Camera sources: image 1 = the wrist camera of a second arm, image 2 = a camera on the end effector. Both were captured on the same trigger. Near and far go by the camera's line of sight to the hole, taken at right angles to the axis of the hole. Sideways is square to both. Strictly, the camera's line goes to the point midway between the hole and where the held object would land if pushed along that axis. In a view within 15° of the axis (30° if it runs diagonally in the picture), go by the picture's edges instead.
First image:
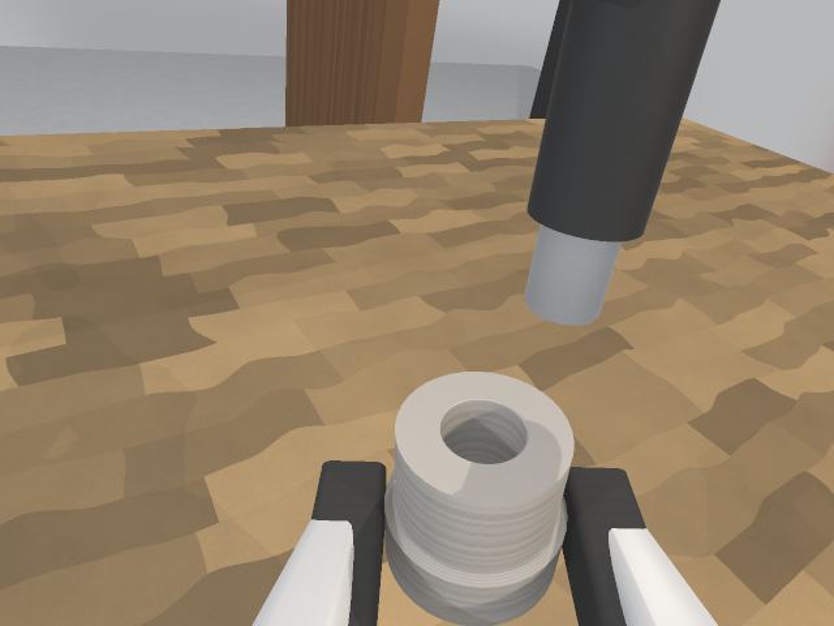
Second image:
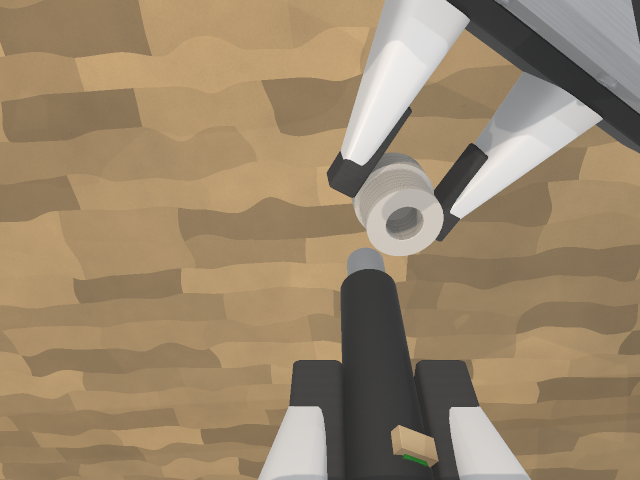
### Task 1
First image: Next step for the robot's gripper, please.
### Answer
Tilt the grasped fitting's rear end 3.7 degrees left and 4.5 degrees to the near side, pivoting on its tip. Move the grasped fitting 7.0 mm left and 11.9 mm to the near side. Then guide it straight in.
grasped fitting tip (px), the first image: (560, 306)
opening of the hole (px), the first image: (483, 428)
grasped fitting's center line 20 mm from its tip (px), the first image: (603, 146)
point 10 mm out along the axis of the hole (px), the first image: (491, 366)
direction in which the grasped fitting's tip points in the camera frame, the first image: [-0.10, 0.85, 0.51]
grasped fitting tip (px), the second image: (365, 261)
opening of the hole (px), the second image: (405, 224)
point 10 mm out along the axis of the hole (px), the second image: (414, 243)
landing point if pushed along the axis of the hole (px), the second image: (358, 237)
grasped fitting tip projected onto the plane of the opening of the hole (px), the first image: (546, 378)
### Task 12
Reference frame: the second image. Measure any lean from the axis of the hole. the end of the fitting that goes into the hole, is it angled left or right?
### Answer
right
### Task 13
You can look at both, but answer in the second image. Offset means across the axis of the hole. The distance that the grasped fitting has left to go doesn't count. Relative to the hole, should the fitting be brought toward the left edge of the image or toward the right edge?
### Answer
It should be brought toward the right edge.
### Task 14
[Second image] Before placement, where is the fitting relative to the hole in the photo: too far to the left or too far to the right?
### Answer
It's too far to the left.
